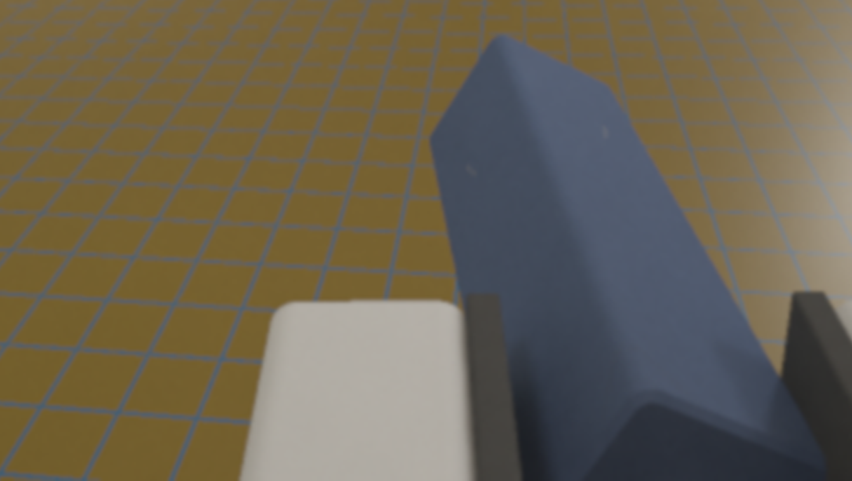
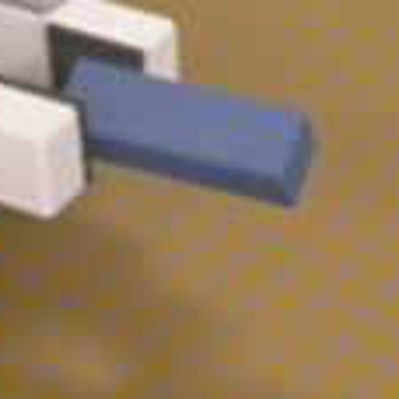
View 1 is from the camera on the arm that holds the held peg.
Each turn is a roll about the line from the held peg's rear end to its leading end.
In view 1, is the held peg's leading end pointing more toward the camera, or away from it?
away
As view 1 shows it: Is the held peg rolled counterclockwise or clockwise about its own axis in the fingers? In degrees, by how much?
clockwise, 30.5°
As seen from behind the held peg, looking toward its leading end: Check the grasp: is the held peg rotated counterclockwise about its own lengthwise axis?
no
